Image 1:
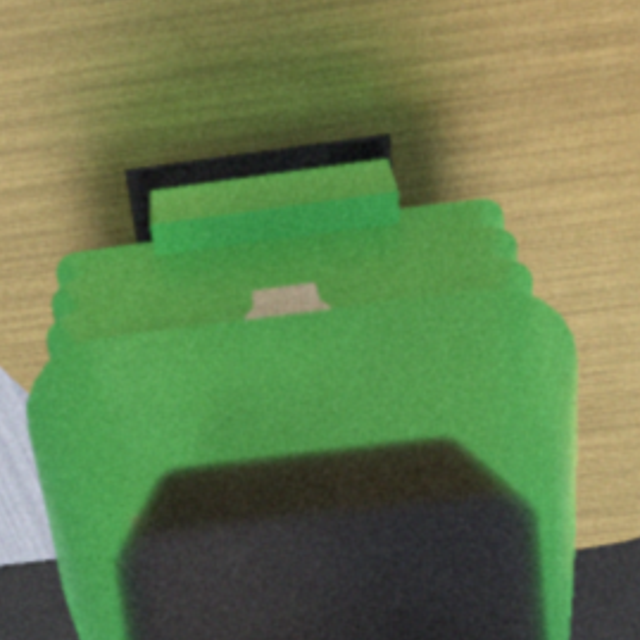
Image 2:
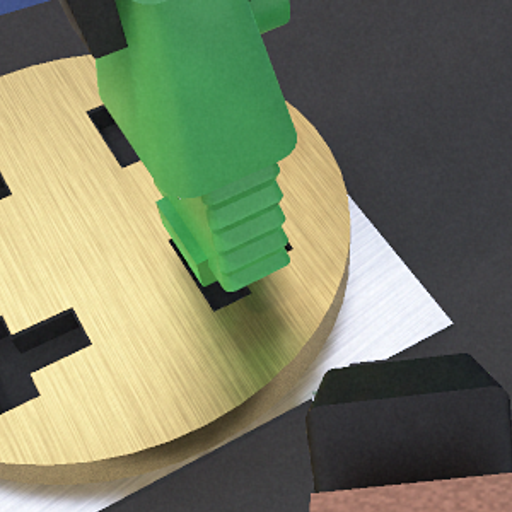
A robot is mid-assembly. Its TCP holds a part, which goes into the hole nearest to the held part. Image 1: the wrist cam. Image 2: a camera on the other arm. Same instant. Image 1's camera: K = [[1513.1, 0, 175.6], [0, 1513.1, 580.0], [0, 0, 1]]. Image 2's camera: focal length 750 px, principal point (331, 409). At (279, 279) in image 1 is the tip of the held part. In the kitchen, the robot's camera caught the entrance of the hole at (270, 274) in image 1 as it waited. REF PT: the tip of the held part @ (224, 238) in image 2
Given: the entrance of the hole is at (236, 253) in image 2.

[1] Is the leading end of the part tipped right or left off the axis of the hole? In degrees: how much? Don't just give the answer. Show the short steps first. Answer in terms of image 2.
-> Leading end at (224, 238)
50 mm back along its center line: (197, 122)
If it were straight, that would be at (199, 121)
The difference has a component of 1.9 px left
At about 3.53 px/mm, that's 1.9 / 3.53 = 0.5 mm
Its back end leans asin(0.5 / 50) = 1° that way, so its leading end points right
Answer: 1 degree right
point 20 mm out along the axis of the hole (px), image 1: (277, 338)
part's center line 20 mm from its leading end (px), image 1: (289, 345)
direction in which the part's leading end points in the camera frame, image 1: [0.00, -0.58, 0.81]
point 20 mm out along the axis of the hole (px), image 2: (229, 214)
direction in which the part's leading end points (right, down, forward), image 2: [0.03, 0.46, 0.89]
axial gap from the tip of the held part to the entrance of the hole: 8.5 mm
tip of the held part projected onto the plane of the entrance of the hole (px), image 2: (227, 254)
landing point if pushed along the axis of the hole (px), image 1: (276, 253)
